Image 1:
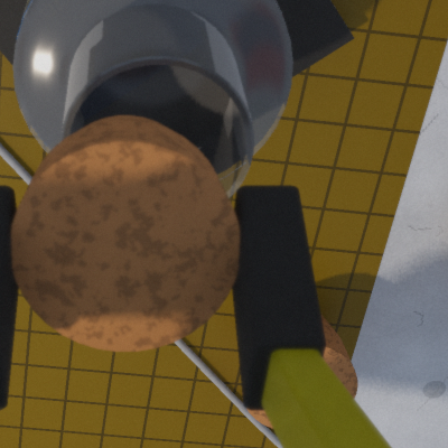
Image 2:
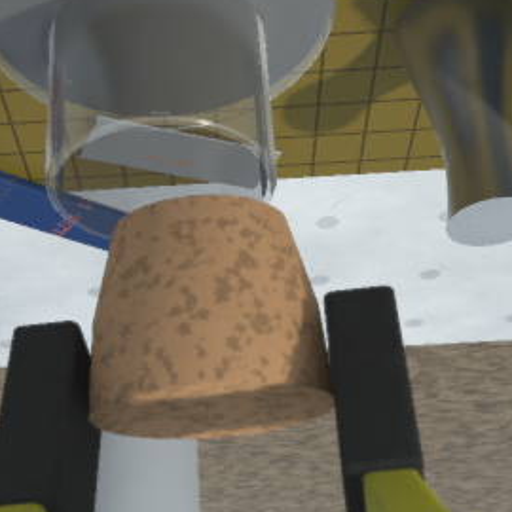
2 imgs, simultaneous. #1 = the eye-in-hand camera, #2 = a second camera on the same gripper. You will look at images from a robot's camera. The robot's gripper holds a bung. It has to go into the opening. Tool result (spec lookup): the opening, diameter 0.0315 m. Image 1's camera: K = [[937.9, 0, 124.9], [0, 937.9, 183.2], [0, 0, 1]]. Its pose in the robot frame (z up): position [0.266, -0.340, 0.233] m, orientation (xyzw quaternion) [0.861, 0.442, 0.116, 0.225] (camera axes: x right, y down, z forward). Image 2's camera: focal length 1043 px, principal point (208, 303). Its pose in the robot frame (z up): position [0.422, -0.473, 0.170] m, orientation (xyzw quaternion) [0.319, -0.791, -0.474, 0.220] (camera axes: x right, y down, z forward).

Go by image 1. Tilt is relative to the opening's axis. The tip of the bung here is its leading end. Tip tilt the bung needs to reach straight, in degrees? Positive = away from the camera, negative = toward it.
-8°
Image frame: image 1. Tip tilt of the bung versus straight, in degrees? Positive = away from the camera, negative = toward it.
+8°
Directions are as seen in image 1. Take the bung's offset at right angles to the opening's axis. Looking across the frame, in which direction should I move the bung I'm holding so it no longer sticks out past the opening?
To the right.
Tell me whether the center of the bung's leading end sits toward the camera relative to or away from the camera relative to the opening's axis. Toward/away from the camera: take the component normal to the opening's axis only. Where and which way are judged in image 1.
away
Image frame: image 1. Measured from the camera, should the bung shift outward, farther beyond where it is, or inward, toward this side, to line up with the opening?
Inward
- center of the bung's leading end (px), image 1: (125, 185)
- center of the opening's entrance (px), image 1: (157, 147)
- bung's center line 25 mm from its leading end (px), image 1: (125, 246)
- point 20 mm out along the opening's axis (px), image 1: (161, 205)
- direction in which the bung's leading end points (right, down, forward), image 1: [0.00, -0.36, 0.93]
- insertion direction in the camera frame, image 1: [0.00, -0.49, 0.87]
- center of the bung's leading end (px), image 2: (200, 231)
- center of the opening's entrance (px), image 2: (162, 189)
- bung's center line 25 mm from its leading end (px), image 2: (212, 402)
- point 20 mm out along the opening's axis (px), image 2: (165, 309)
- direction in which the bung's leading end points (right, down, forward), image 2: [-0.07, -0.95, 0.32]
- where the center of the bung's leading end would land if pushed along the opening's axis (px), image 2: (197, 175)
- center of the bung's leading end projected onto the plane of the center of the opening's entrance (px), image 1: (125, 159)
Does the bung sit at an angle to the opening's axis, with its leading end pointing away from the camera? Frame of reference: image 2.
no
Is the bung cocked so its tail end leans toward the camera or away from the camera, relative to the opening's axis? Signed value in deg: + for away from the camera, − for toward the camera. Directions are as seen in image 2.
8
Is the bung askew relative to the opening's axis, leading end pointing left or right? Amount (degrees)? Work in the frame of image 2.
left, 1°
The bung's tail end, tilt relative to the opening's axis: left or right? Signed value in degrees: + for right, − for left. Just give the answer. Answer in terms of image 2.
1
